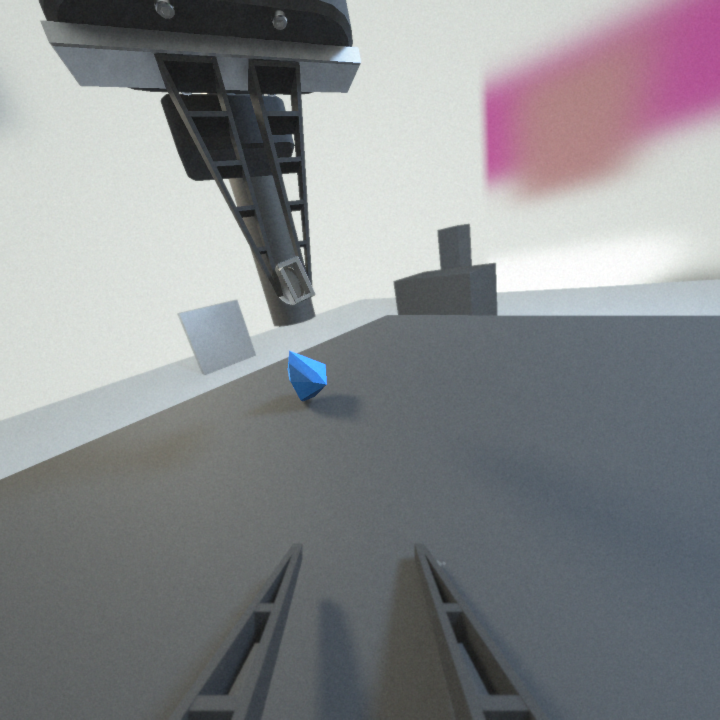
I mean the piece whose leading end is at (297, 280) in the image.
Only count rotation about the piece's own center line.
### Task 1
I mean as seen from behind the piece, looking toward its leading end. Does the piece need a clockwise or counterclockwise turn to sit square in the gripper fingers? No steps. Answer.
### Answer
Counterclockwise
